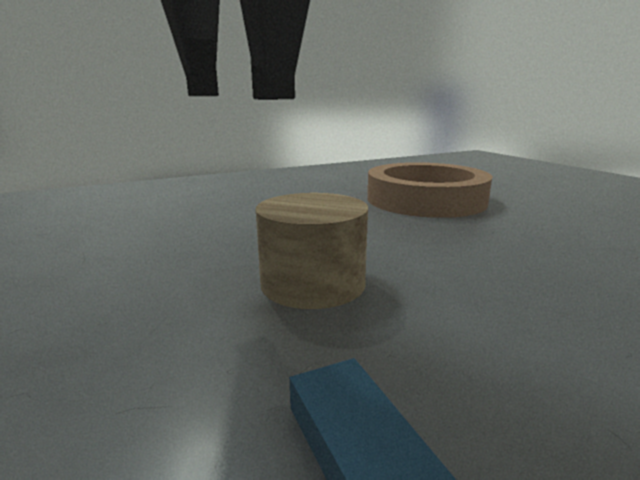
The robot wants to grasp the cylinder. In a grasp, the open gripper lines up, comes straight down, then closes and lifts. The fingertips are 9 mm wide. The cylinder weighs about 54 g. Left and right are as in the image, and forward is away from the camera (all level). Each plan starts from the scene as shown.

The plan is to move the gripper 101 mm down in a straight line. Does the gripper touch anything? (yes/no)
yes

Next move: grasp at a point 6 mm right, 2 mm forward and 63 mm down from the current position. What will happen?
A finger catches its edge, and pushes it aside.

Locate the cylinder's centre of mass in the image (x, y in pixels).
[312, 245]

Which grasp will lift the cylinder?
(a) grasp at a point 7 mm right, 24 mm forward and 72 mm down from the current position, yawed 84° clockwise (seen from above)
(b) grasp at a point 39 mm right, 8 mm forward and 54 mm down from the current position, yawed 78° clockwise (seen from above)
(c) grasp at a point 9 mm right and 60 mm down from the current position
(b)

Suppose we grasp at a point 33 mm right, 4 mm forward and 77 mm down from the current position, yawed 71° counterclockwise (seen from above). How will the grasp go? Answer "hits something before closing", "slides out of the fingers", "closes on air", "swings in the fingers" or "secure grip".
secure grip

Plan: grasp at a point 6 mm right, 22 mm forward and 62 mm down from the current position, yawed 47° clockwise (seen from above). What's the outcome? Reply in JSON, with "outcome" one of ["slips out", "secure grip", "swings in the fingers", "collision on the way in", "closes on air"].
{"outcome": "slips out"}

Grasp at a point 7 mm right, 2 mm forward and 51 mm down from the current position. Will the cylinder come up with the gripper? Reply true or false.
false

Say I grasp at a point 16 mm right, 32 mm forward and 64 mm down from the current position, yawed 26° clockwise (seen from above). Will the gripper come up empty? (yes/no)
yes

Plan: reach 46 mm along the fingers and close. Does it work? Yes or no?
No

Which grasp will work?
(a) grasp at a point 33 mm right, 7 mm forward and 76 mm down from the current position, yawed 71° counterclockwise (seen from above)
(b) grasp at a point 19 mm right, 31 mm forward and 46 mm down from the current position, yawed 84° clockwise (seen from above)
(a)

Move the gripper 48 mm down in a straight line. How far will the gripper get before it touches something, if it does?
All the way

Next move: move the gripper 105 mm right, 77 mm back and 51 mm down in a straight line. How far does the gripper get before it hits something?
All the way
